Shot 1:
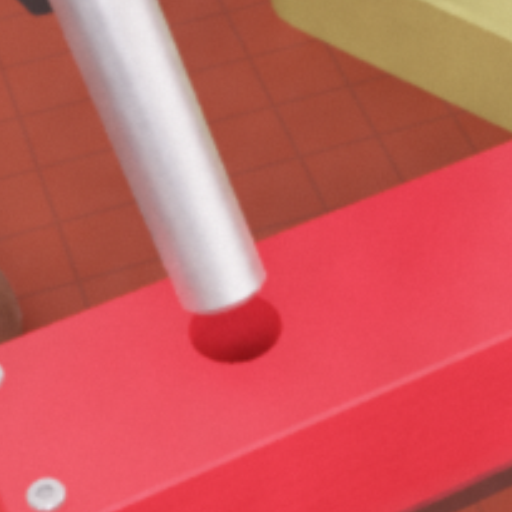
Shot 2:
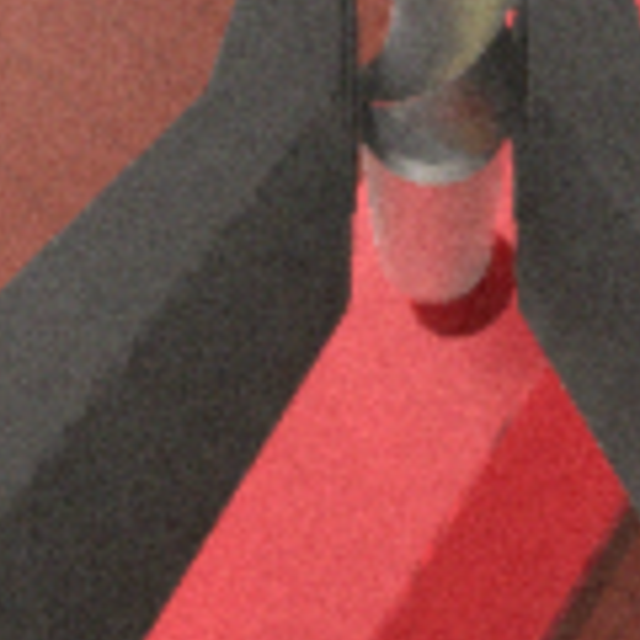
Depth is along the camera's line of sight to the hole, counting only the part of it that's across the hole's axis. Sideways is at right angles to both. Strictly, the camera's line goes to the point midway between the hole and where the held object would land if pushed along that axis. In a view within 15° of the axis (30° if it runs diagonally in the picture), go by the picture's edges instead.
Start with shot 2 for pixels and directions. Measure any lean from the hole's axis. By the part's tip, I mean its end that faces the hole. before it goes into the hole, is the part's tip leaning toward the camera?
no
